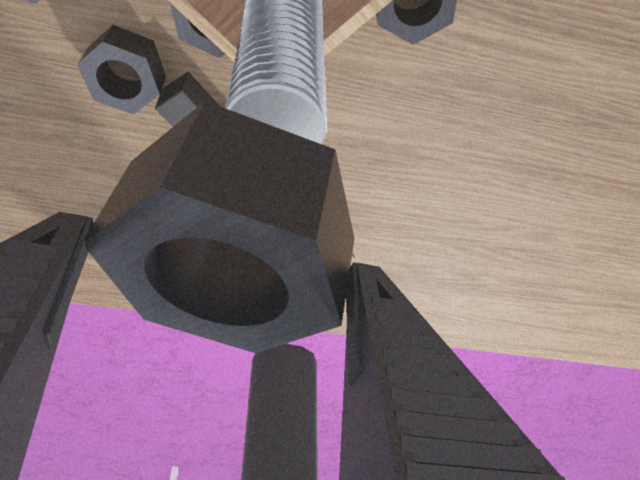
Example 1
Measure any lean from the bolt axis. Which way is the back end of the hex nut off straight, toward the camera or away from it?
Away from the camera, by 3°.
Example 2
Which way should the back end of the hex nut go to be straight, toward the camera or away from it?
Toward the camera, by 3°.
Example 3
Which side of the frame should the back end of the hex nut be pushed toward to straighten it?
Right
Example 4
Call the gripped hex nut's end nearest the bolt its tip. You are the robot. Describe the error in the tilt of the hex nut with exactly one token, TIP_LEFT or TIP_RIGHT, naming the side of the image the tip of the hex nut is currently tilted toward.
TIP_RIGHT
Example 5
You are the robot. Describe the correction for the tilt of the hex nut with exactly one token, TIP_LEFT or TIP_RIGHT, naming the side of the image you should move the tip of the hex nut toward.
TIP_LEFT
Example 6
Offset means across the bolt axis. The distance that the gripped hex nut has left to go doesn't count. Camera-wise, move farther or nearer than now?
Farther
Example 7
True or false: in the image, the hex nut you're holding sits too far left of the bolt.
True
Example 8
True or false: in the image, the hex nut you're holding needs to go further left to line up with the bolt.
False
